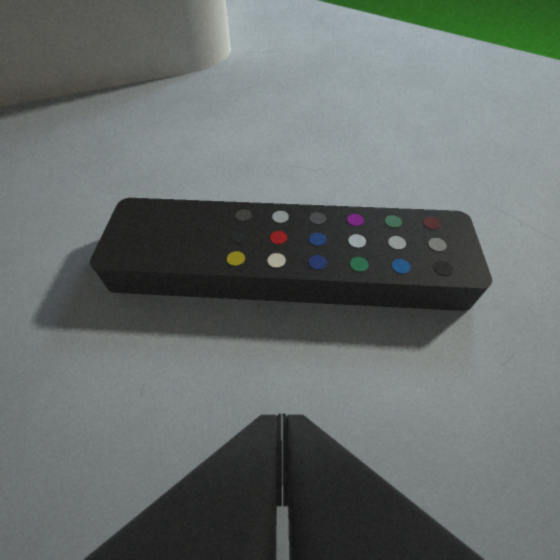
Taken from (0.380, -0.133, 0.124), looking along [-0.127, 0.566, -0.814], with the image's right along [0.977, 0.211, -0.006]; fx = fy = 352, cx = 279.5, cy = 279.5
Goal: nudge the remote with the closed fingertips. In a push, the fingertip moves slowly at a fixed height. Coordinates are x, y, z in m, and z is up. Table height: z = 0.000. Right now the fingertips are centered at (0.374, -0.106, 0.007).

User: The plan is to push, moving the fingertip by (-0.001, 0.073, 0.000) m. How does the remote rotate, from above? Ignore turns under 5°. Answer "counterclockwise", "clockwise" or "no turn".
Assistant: counterclockwise

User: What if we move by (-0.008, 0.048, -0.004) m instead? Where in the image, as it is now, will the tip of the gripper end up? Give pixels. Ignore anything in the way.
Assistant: (286, 300)

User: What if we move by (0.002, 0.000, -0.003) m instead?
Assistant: (288, 424)

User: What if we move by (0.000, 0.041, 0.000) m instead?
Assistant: (304, 312)

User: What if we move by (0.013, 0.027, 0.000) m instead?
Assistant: (333, 352)
